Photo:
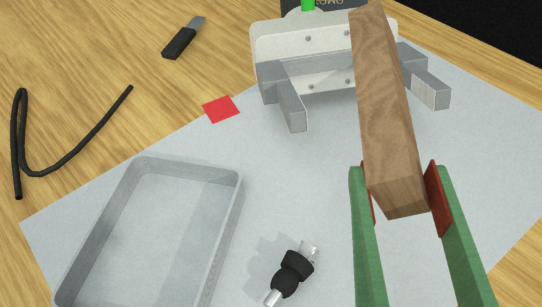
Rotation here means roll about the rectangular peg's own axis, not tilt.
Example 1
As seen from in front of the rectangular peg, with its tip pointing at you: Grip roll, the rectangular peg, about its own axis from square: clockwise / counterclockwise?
Clockwise
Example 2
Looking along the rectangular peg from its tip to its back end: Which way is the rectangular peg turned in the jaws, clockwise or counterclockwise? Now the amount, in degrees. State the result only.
28.8 degrees clockwise
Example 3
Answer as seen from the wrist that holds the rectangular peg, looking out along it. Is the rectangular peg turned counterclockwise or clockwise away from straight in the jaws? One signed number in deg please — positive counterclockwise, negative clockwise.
28.8
